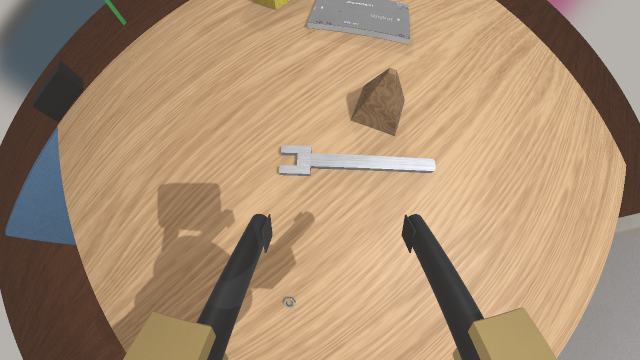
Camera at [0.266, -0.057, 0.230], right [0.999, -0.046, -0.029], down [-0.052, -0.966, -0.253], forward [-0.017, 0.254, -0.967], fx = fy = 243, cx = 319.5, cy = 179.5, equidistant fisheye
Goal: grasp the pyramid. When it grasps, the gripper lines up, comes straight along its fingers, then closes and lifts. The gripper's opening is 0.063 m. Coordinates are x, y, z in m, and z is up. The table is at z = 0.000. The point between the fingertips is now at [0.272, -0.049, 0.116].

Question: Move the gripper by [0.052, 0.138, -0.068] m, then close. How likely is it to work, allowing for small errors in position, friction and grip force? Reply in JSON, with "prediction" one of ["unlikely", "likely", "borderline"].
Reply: {"prediction": "likely"}

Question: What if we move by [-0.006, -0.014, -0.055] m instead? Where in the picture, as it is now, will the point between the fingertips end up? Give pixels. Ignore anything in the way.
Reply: [327, 252]

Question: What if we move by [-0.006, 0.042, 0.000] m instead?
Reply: [322, 143]

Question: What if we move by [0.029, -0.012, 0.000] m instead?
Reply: [399, 245]

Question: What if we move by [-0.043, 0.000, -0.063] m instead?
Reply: [275, 234]

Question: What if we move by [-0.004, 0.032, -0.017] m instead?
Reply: [326, 171]

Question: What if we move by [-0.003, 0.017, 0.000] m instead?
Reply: [330, 190]

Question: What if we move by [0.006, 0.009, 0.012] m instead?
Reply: [351, 202]

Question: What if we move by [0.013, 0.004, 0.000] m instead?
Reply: [365, 216]
